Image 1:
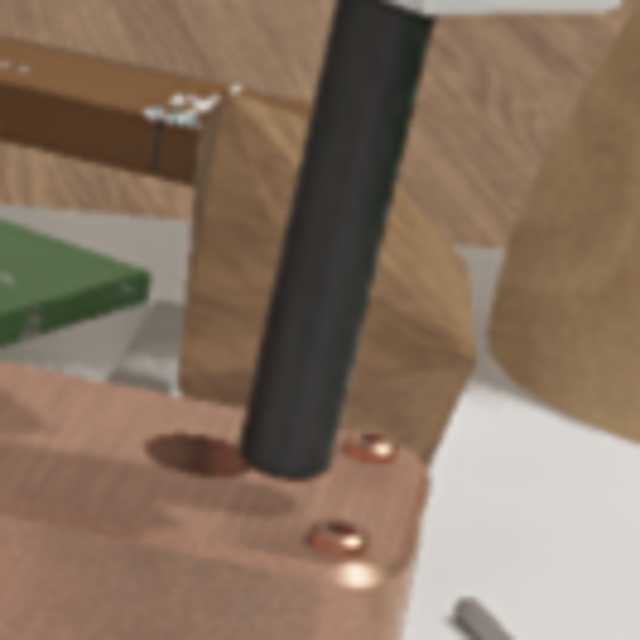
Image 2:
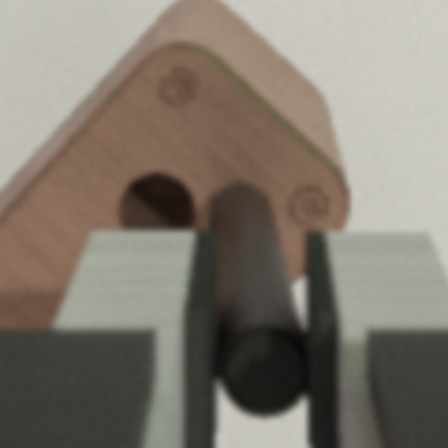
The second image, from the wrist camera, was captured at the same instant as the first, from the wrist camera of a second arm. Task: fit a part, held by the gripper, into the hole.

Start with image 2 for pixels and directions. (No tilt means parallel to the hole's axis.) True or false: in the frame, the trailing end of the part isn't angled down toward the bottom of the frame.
True
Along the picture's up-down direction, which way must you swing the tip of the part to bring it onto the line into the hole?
Upward
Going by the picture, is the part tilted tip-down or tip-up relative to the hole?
tip-down
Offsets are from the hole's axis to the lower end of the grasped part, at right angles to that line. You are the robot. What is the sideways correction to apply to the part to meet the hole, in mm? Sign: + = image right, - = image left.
-10 mm
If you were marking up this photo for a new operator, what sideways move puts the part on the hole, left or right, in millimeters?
Left, 10 mm
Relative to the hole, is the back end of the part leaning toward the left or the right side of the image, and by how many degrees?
Toward the right side, 3 degrees
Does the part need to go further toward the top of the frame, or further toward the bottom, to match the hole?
Further toward the bottom
